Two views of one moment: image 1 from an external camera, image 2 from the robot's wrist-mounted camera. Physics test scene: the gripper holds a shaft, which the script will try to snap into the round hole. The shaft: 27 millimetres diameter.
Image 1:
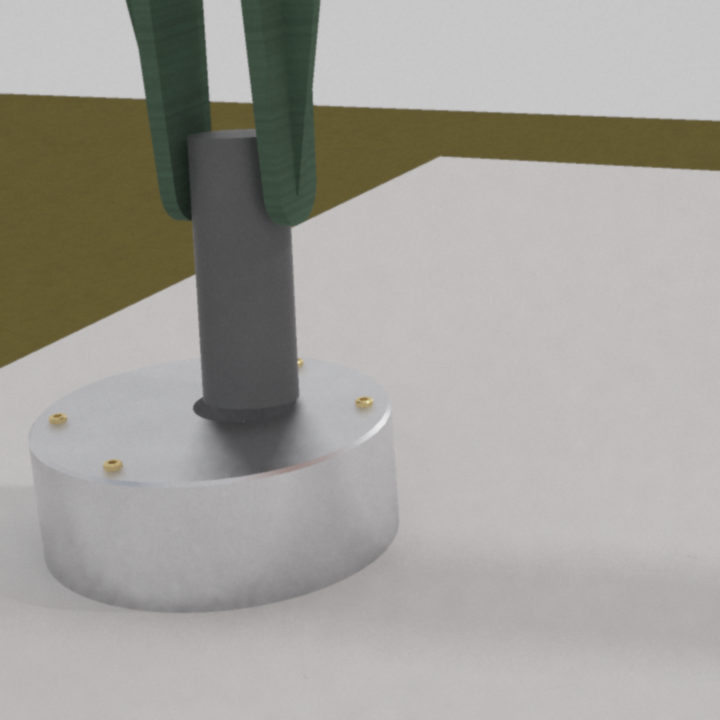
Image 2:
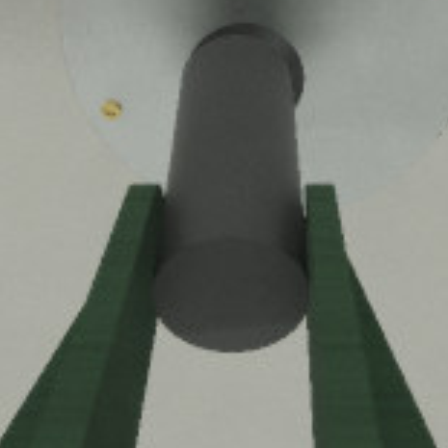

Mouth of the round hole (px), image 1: [244, 403]
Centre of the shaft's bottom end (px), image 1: [251, 397]
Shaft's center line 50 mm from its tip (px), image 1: [241, 219]
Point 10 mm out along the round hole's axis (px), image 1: [241, 369]
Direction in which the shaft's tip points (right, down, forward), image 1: [0.04, 0.98, 0.21]
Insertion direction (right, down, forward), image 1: [0.07, 0.94, 0.32]
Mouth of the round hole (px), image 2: [245, 80]
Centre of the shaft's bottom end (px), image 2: [236, 85]
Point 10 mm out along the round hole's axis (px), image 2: [243, 96]
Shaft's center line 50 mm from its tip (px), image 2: [233, 213]
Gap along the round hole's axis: 1.7 mm
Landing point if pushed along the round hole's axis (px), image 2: [236, 82]
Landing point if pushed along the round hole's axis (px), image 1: [251, 403]
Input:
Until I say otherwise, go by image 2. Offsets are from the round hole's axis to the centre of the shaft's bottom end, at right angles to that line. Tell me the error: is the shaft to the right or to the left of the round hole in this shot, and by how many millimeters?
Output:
To the left, 1.9 millimeters
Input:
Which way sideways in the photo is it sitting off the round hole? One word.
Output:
left
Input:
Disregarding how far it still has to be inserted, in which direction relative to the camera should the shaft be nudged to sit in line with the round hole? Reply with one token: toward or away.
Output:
toward
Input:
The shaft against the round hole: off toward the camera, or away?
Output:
away
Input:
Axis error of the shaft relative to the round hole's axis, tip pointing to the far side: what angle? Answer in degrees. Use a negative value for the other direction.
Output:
-6
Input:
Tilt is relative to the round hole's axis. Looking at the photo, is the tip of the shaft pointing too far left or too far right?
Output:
It's pointing too far left.
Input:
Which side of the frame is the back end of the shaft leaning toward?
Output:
Right
